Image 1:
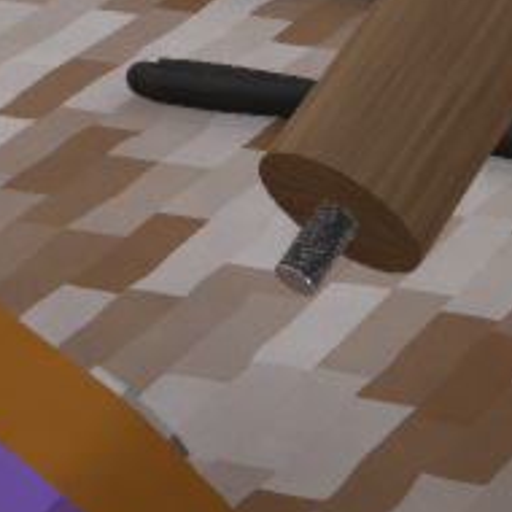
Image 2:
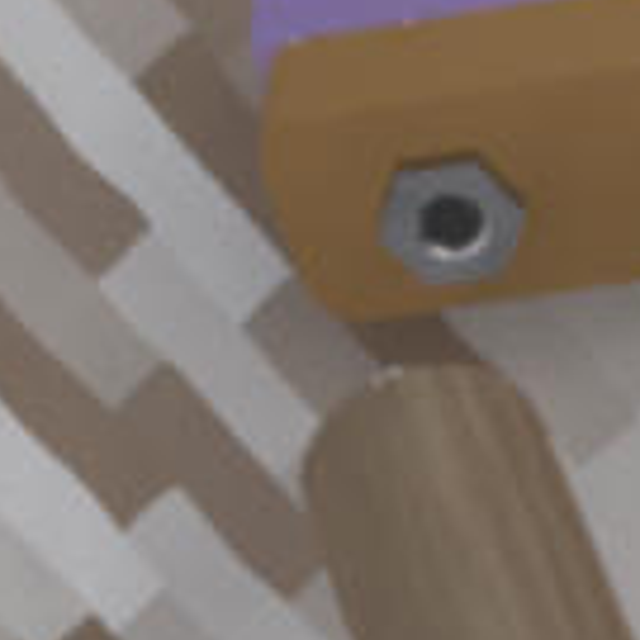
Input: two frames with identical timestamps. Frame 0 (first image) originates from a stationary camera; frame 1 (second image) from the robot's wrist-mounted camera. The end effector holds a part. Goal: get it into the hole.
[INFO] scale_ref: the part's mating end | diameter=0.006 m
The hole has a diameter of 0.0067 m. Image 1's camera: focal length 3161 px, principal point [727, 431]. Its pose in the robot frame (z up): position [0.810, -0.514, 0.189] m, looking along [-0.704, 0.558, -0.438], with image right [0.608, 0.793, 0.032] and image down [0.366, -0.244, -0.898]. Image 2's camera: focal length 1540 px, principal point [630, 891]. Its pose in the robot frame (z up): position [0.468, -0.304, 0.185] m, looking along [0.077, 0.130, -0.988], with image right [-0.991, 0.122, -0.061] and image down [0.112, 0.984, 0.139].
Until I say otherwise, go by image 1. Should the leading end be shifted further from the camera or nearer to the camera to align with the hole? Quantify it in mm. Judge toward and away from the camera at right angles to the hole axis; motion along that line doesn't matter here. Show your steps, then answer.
Image 1: leading end at [293, 281], hole at [143, 409]
Image 2: leading end at [396, 391], hole at [451, 227]
Let g be the gap along the axis, d the offset away from image 1's camera, and s the offset to the right in image 1
s ≈ 2.4 mm
In image 1 it looks 23.9 mm out along the axis: 1.0 g - 0.08 d = 23.9
In image 2 it looks -5.5 mm across the axis (right is positive): 0.91 d - 0.41 s = -5.5
Solving: g = 23.5 mm, d = -5.0 mm
Final answer: Further, 5.0 mm

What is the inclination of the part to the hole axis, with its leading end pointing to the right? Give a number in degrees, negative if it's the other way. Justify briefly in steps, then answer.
Leading end at [293, 281]
30 mm back along its center line: [418, 97]
If it were straight, that would be at [459, 110]
The difference has a component of 37.9 px to the left
At about 8.03 px/mm, that's 37.9 / 8.03 = 4.7 mm
Its rear end leans asin(4.7 / 30) = 9° that way, so its leading end points to the right
Final answer: 9

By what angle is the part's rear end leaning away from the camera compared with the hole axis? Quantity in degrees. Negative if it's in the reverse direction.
13
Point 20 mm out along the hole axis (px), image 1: [256, 292]
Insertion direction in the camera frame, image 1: [-0.66, 0.72, -0.20]
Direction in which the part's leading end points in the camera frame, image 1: [-0.47, 0.79, -0.38]
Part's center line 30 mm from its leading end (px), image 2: [483, 620]
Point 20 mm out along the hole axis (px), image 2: [453, 365]
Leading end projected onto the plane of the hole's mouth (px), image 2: [398, 226]
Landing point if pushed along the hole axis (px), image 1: [160, 420]

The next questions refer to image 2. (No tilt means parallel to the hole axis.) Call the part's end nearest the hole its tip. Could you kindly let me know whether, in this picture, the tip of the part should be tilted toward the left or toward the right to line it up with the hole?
The tip should be tilted toward the right.

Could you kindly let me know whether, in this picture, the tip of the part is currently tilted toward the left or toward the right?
The tip is tilted toward the left.
